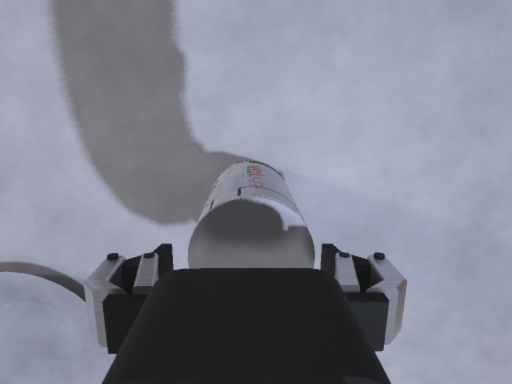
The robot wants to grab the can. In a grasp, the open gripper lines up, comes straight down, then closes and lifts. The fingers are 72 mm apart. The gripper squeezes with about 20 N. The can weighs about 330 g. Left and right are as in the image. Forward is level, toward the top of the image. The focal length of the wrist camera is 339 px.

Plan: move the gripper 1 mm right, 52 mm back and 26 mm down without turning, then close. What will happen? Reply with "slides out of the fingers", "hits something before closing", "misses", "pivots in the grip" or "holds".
misses

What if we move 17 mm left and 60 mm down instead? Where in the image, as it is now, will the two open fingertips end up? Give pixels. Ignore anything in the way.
(166, 222) and (276, 222)

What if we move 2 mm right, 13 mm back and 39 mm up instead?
(159, 338) and (345, 337)

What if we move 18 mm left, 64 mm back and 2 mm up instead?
(145, 377) and (282, 375)

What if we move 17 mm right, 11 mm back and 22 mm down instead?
(213, 263) and (342, 262)

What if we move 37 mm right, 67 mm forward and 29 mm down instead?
(249, 119) and (386, 120)

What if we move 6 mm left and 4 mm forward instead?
(159, 254) and (308, 254)

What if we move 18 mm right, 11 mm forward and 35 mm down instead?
(215, 218) and (338, 218)
